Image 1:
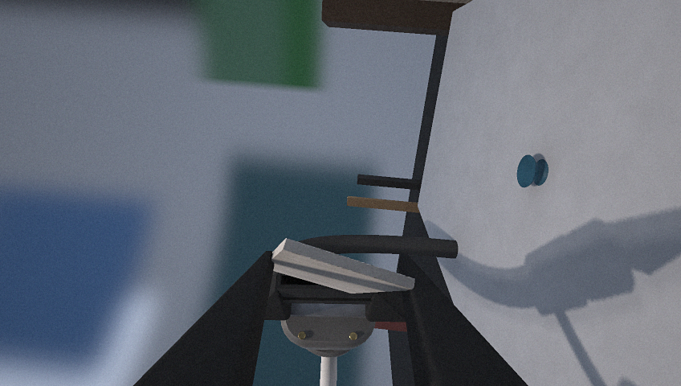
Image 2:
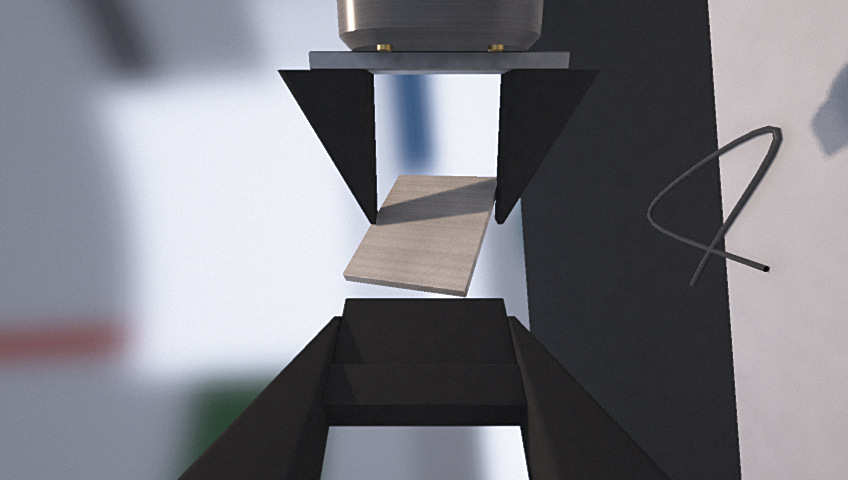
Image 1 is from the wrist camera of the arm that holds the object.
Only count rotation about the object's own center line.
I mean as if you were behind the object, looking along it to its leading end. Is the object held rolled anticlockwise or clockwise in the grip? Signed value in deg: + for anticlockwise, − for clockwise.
-13.2
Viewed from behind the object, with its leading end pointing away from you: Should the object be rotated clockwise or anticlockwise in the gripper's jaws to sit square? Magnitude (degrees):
Anticlockwise, 13.2°
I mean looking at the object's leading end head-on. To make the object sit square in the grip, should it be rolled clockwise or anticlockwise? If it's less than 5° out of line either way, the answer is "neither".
Clockwise
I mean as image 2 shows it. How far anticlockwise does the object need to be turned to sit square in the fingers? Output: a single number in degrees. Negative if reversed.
-13.2
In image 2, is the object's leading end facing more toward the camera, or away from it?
Toward
